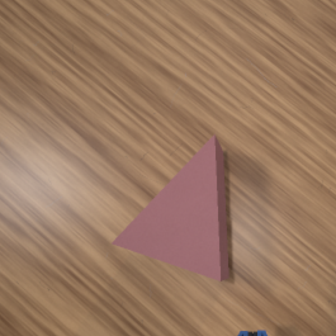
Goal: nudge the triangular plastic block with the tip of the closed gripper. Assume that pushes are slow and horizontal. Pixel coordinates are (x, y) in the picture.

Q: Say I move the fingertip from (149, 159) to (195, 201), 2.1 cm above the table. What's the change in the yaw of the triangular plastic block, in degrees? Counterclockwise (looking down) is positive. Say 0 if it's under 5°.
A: -33
